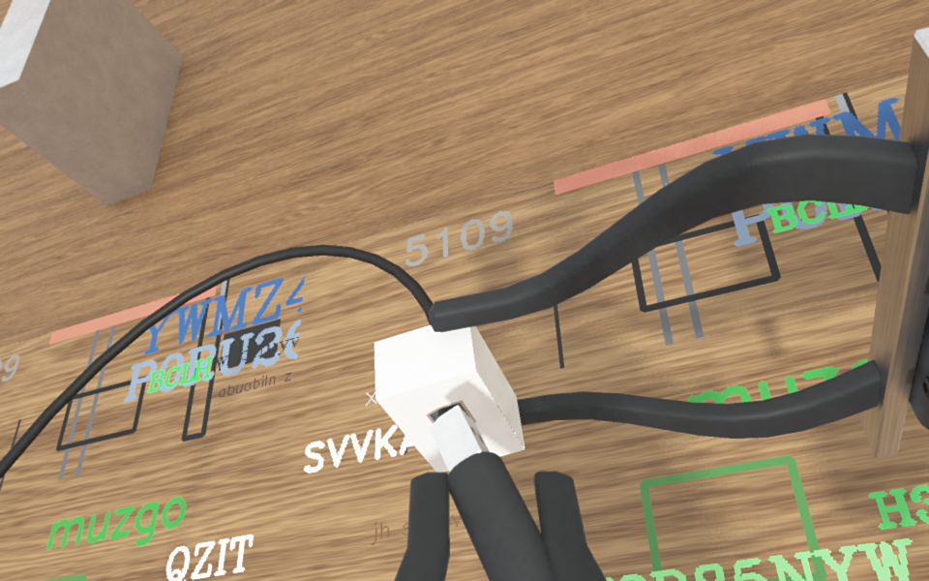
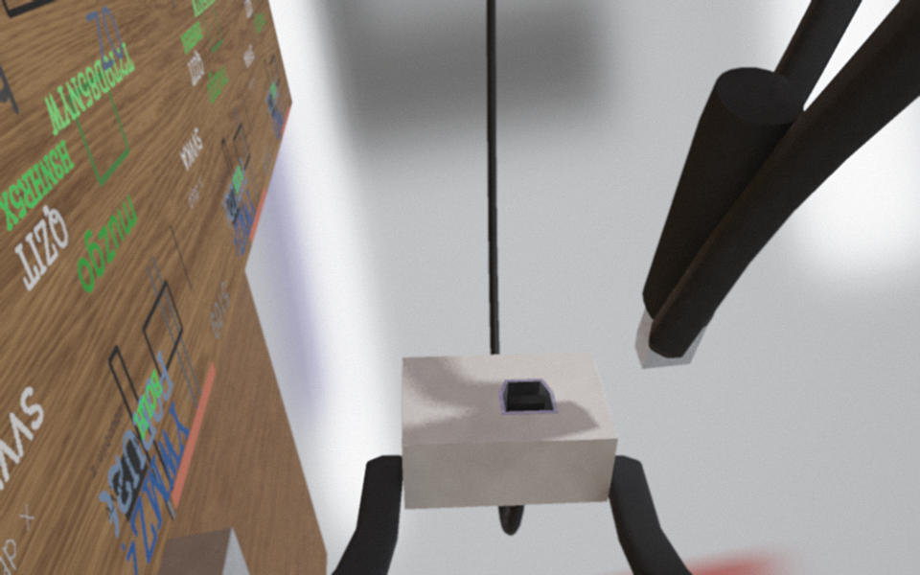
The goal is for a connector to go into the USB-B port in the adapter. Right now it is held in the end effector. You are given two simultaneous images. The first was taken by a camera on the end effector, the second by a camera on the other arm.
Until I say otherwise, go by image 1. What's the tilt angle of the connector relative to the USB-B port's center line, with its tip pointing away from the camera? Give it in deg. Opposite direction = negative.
5.3

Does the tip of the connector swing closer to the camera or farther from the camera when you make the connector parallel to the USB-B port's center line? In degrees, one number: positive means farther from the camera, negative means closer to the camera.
-5.3

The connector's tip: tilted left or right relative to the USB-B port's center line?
Left

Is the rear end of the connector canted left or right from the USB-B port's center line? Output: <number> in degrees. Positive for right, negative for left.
16.4

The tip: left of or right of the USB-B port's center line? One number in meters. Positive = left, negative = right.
0.0001

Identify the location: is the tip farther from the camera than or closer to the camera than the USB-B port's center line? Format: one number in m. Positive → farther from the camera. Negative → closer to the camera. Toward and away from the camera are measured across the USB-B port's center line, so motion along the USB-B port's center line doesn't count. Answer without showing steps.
-0.0211

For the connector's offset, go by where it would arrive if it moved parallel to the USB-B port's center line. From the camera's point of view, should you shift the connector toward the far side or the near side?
The far side

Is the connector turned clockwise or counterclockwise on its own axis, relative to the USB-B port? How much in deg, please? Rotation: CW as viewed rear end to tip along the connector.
4.8° counterclockwise
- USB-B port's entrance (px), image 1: [450, 416]
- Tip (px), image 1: [450, 423]
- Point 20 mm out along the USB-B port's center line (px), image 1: [458, 496]
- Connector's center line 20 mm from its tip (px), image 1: [490, 505]
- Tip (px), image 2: [659, 348]
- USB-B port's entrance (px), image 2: [526, 396]
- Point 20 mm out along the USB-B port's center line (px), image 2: [533, 306]
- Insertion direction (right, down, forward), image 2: [-0.01, 0.83, 0.56]
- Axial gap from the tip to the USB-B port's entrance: 0.0154 m
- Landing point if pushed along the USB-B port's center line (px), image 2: [645, 417]
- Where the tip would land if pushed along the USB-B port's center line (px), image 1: [444, 360]

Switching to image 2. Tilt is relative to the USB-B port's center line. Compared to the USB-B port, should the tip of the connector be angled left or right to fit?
Right.

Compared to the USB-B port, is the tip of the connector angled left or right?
Left.
